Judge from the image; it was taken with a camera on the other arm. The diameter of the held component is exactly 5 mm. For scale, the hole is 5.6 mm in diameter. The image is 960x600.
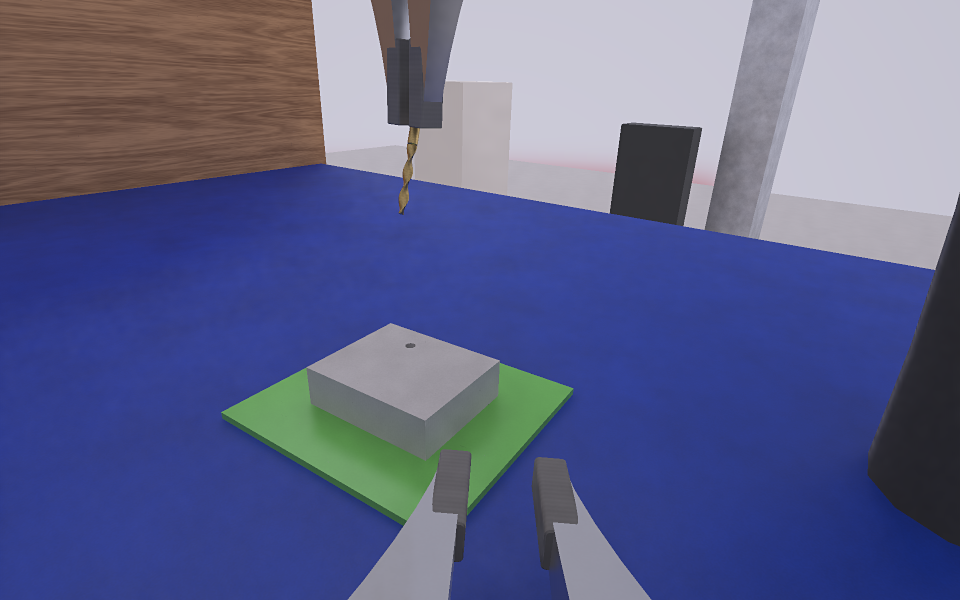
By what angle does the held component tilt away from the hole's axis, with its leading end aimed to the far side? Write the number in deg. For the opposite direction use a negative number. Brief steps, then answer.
If it were straight, the held component would be seen about 76° from end-on
It's seen about 97° from end-on
Its upper end leans 97 - 76 = 21° to the far side, so its leading end points to the near side
Answer: -21
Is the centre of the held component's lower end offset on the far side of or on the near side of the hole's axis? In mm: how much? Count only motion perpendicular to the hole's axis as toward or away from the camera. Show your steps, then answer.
Leading end at (401, 214), hole at (410, 345)
Gap along the axis ≈ 71.2 mm
Pushed straight in, it lands at (405, 343)
Its miss has a component of 2.4 px to the far side
Scale that way ≈ 0.88 px/mm
Offset = 2.4 / 0.88 = 2.7 mm
Answer: far side, 2.7 mm
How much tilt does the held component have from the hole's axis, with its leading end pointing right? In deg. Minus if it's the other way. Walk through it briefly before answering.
Leading end at (401, 214)
30 mm back along its center line: (411, 152)
If it were straight, that would be at (399, 150)
The difference has a component of 12.1 px right
At about 2.13 px/mm, that's 12.1 / 2.13 = 5.7 mm
Its upper end leans asin(5.7 / 30) = 11° that way, so its leading end points left
Answer: -11
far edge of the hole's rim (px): (410, 343)
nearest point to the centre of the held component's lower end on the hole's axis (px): (406, 215)
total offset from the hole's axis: 3.7 mm
